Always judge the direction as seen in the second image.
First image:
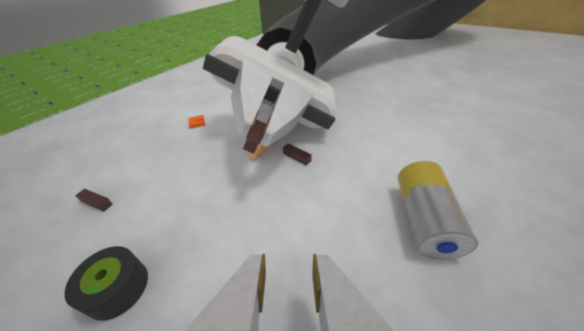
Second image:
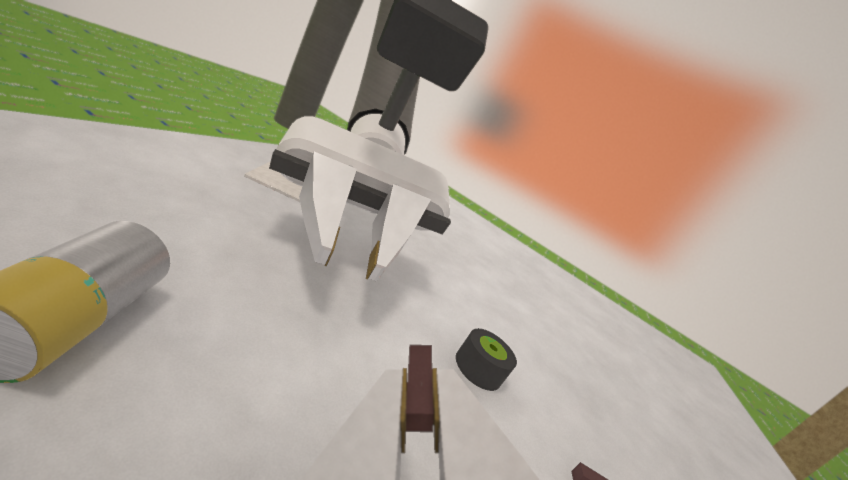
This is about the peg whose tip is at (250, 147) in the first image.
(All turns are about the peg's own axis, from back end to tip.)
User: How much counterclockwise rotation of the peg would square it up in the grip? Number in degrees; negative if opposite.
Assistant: 0
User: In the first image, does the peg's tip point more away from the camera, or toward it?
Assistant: Toward
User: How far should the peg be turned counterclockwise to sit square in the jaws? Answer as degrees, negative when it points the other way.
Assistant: 0
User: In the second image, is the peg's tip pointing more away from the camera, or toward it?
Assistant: Away
